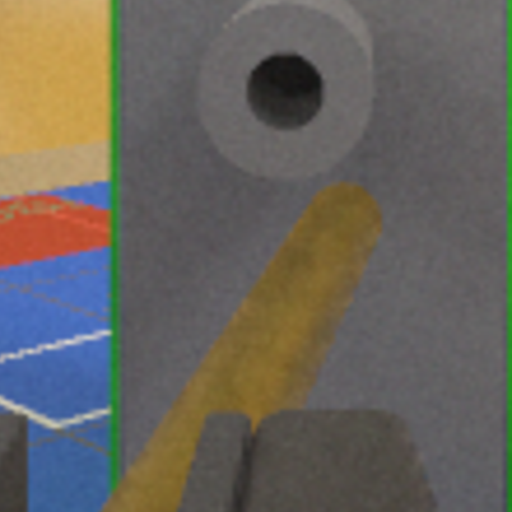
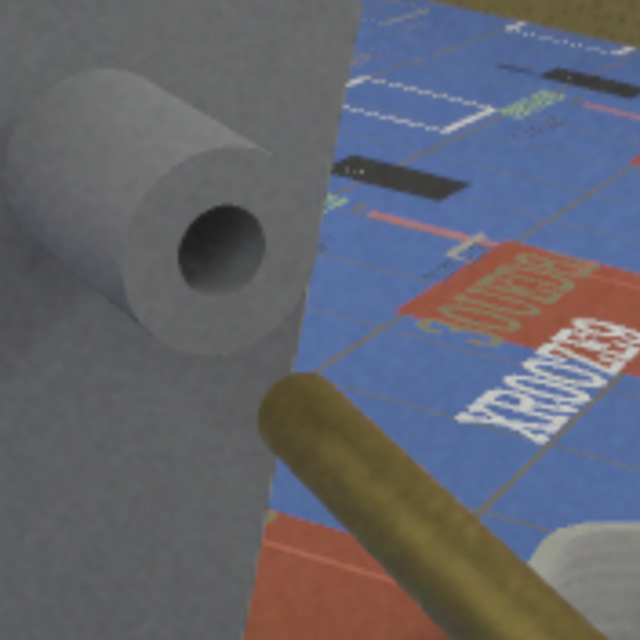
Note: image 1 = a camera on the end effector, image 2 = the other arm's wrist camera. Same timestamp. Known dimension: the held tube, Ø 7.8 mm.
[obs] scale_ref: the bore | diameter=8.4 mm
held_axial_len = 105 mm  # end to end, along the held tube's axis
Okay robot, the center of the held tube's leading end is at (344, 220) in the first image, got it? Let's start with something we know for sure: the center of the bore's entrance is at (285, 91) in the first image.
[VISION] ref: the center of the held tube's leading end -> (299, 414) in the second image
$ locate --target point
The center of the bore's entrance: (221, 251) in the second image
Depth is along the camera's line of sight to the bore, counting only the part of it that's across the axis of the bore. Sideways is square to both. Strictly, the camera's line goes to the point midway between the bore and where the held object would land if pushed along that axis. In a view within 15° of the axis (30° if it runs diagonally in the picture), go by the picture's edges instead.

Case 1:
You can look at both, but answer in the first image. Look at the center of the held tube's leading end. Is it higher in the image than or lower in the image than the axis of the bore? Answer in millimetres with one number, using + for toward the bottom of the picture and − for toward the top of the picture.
12.1
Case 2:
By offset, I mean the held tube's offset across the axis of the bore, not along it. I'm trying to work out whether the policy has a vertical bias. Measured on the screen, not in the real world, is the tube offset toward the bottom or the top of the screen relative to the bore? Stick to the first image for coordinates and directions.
Bottom
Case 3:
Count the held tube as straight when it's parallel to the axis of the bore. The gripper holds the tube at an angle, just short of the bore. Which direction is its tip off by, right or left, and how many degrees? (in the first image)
Right, 6 degrees
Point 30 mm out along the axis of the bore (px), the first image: (267, 140)
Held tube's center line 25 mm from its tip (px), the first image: (308, 284)
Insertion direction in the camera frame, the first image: [0.00, 0.00, 1.00]
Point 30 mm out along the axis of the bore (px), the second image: (383, 363)
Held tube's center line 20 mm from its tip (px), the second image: (386, 500)
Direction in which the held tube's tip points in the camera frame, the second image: [-0.35, -0.14, 0.93]
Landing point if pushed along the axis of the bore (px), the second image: (262, 385)
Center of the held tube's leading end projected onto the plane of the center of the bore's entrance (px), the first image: (345, 204)
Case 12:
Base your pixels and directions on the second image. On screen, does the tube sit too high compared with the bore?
No
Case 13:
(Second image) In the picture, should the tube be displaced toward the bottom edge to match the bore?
No
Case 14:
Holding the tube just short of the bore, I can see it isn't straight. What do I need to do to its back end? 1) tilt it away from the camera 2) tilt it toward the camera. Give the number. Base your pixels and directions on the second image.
1
